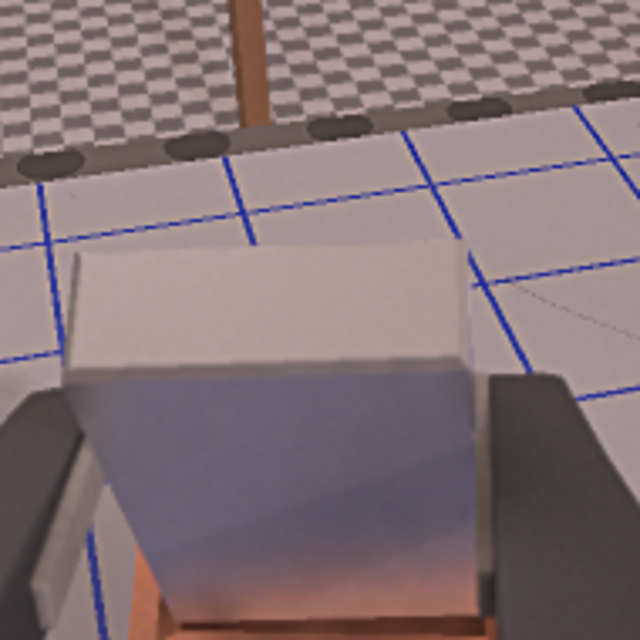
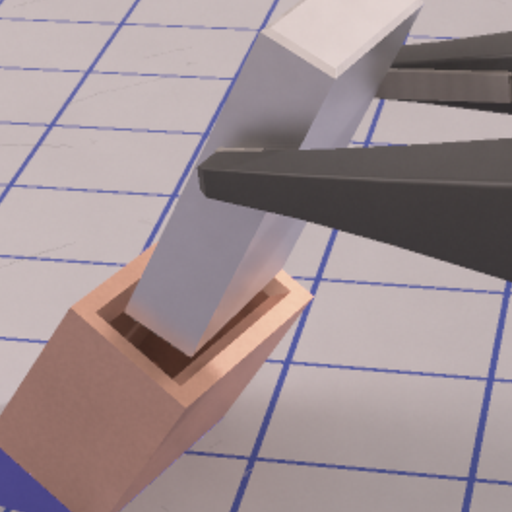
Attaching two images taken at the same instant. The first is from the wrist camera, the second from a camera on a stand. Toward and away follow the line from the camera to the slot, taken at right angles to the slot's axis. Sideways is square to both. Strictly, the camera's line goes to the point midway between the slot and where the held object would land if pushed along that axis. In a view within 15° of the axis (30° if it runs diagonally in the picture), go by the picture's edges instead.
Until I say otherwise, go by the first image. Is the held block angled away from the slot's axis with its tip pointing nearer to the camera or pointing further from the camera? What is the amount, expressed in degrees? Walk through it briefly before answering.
If it were straight, the held block would be seen about 17° from end-on
It's seen about 23° from end-on
Its rear end leans 23 - 17 = 6° further from the camera, so its tip points nearer to the camera
Answer: nearer, 6 degrees

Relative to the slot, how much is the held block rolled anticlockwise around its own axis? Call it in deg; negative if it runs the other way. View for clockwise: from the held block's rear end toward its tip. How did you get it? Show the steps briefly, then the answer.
Across its tip, its midline runs from (188, 570) to (473, 563)
Matched to the slot, that would run from (189, 565) to (473, 568)
So it's rolled about 2° anticlockwise
Answer: 2

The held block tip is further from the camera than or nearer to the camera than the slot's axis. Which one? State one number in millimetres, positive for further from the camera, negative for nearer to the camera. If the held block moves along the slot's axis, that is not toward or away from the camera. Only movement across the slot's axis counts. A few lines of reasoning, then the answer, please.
The first image: tip at (330, 566), slot at (332, 569)
The second image: tip at (203, 294), slot at (196, 301)
Let g be the gap along the axis, d the offset away from the first image's camera, and s the offset to the right in the first image
s ≈ -0.1 mm
In the first image it looks 0.4 mm out along the axis: 0.29 g + 0.96 d = 0.4
In the second image it looks 1.4 mm out along the axis: 0.8 g - 0.12 d + 0.58 s = 1.4
Solving: g = 1.8 mm, d = -0.1 mm
Answer: -0.1

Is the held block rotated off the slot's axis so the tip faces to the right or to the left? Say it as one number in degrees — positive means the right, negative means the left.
-2
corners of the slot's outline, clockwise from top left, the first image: (185, 510), (486, 514), (485, 631), (175, 626)
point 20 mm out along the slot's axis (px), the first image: (312, 511)
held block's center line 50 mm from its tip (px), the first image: (269, 321)
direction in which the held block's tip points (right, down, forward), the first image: [0.06, 0.50, 0.86]
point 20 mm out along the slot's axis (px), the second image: (260, 210)
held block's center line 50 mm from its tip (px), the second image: (339, 27)
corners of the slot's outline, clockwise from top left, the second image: (112, 315), (214, 236), (276, 288), (176, 372)
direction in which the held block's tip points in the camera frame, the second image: [-0.30, 0.71, 0.64]
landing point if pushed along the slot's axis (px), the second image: (197, 302)
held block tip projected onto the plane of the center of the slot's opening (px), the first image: (332, 571)

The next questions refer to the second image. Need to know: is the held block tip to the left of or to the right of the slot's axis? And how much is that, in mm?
right, 0.2 mm

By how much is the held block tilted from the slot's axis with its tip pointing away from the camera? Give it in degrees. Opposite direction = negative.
-1
